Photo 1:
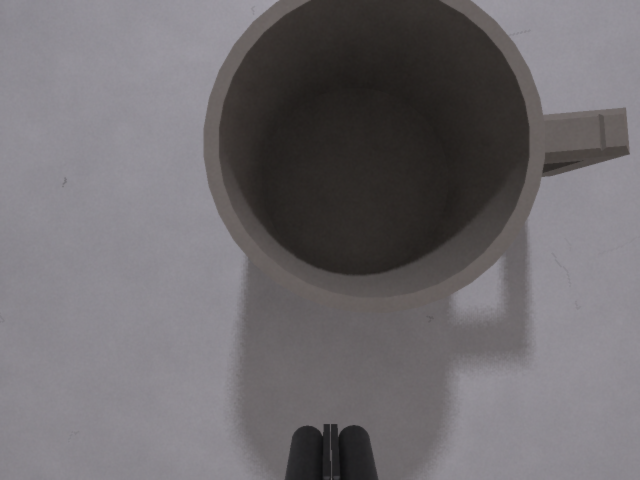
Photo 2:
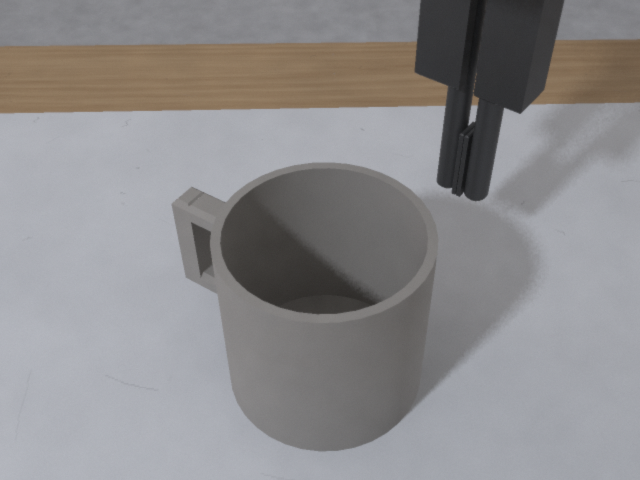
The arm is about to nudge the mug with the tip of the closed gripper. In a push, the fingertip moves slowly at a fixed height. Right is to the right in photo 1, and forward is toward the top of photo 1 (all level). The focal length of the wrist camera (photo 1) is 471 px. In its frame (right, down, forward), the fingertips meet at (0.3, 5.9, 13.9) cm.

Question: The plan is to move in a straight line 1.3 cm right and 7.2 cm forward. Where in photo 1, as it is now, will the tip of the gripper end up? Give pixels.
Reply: (376, 196)

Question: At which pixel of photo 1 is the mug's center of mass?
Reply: (378, 168)

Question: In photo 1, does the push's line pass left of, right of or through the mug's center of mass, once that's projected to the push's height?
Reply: Through it

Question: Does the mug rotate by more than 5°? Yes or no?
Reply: No

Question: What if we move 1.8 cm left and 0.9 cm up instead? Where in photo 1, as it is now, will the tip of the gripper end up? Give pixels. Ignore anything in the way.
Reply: (266, 455)

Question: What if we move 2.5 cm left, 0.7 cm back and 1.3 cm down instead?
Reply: (251, 443)

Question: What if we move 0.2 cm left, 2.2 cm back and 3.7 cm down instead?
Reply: (324, 456)

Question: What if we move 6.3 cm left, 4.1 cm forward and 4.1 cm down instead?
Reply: (166, 288)

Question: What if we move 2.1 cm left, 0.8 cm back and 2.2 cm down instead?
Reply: (268, 436)
